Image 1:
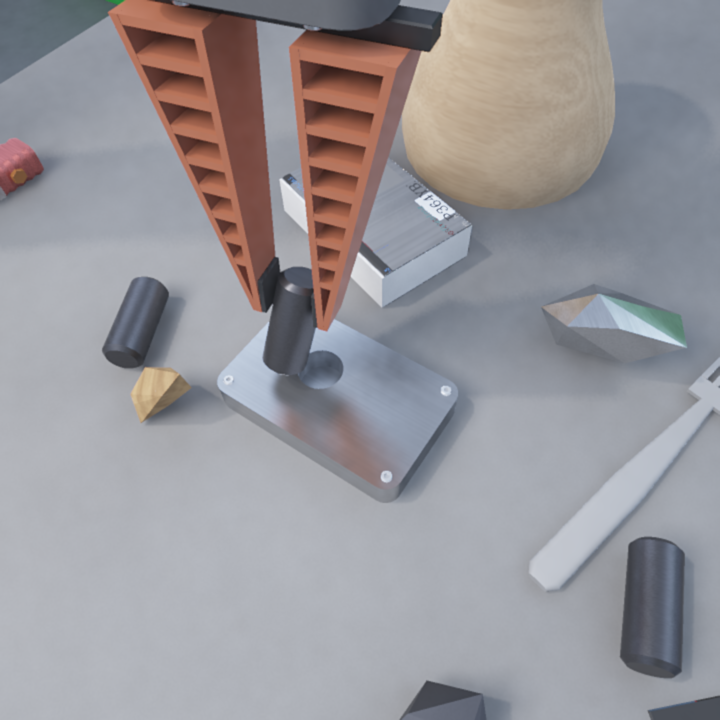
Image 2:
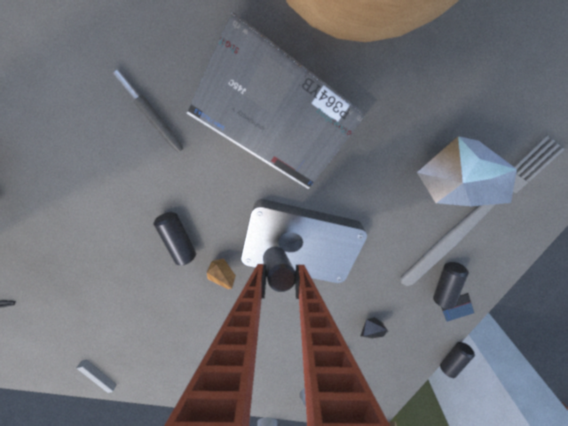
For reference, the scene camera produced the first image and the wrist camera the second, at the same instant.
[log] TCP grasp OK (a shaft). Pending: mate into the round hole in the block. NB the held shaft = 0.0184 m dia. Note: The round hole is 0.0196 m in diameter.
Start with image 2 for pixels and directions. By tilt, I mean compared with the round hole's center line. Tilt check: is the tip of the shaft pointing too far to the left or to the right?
left
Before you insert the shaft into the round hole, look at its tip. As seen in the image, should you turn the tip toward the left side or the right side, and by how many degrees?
The right side, 9 degrees
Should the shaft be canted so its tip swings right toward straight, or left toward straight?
Right
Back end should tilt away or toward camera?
away
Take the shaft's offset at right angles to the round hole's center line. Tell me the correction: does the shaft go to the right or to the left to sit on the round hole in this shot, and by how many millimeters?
To the right, 12.6 millimeters
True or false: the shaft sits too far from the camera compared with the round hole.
True
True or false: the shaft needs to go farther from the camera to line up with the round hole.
False
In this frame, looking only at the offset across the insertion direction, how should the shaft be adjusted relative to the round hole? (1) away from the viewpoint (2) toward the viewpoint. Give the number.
2
